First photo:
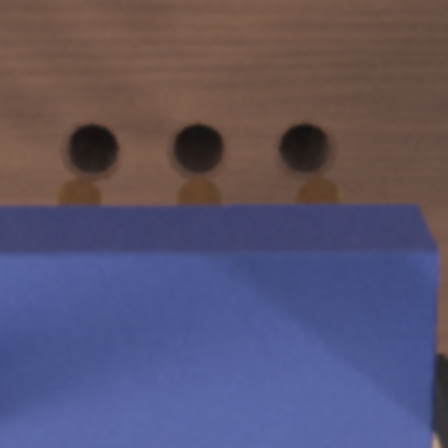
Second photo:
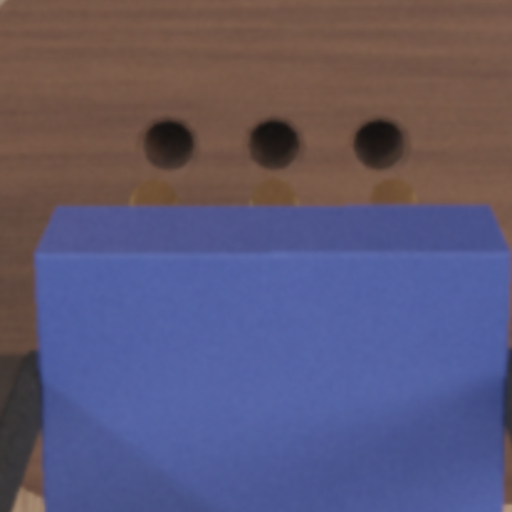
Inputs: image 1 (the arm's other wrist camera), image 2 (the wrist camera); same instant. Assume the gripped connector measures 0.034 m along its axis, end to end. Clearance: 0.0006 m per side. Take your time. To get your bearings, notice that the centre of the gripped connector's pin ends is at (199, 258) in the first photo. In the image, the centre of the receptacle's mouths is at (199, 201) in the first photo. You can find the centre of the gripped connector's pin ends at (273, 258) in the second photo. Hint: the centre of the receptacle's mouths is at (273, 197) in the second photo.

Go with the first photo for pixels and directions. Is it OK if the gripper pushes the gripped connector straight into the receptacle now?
Yes. It's lined up and straight, so guide it straight in.
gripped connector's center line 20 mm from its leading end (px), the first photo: (199, 335)
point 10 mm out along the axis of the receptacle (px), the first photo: (199, 229)
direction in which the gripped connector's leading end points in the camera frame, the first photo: [-0.01, -0.20, 0.98]
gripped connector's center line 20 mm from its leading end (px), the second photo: (273, 336)
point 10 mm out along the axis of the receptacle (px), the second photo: (274, 226)
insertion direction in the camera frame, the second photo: [-0.01, -0.20, 0.98]
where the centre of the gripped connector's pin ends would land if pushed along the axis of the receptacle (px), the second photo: (273, 199)
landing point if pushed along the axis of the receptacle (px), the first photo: (199, 199)

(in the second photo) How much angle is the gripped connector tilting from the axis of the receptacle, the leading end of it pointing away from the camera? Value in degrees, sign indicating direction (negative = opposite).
0
